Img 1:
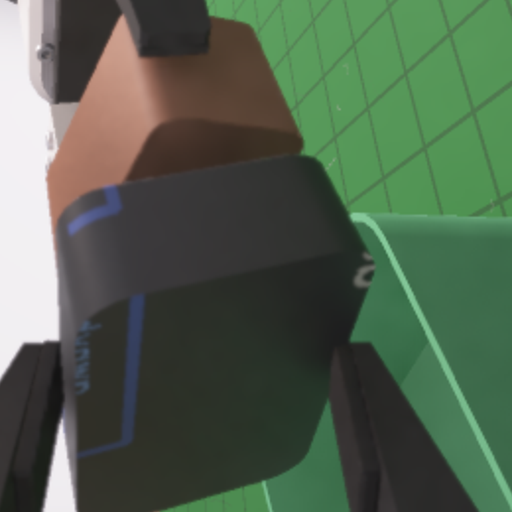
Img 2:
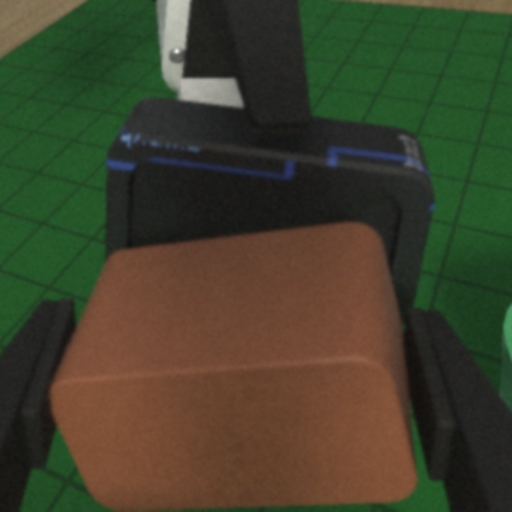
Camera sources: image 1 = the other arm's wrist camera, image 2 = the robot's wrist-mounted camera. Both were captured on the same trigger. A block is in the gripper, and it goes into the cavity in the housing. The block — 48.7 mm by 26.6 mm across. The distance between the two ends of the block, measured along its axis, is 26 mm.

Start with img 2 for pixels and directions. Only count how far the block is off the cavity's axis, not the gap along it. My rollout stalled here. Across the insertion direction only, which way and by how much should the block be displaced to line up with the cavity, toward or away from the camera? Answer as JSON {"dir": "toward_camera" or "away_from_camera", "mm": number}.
{"dir": "toward_camera", "mm": 2.8}
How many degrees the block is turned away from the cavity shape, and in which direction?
19° counterclockwise
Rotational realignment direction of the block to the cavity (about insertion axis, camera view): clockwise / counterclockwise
clockwise
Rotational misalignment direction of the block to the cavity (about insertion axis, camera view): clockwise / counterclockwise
counterclockwise
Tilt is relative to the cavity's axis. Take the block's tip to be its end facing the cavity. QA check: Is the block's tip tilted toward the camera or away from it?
The tip is tilted 3° toward the camera.
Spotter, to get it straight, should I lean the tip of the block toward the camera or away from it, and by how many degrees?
Away from the camera, 3°
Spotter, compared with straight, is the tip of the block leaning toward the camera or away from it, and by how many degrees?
Toward the camera, 3°
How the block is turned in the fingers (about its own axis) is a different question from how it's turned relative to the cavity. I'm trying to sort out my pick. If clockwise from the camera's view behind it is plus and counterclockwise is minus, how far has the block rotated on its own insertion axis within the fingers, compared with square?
-16°
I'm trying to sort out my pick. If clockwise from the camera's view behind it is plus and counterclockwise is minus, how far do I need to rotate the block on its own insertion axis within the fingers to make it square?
16°
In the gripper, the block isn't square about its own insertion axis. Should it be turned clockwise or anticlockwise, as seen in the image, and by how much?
clockwise, 16°
